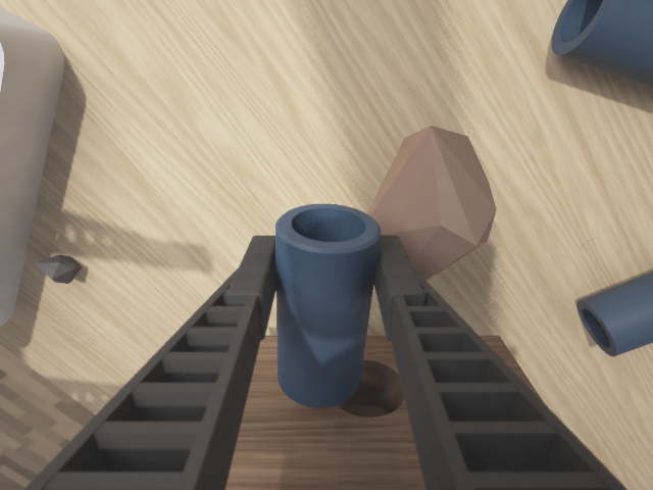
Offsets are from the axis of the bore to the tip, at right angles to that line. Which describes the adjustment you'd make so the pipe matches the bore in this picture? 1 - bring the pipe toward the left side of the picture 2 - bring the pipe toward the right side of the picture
2
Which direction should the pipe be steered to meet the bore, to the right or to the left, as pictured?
It should be steered to the right.
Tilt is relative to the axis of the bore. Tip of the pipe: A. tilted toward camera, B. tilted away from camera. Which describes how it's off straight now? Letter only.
B
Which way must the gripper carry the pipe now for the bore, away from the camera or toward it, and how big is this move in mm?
Away from the camera, 8.0 mm.
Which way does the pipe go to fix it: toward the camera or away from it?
Away from the camera, 8.0 mm.
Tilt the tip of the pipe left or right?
Right
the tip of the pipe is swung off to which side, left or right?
left
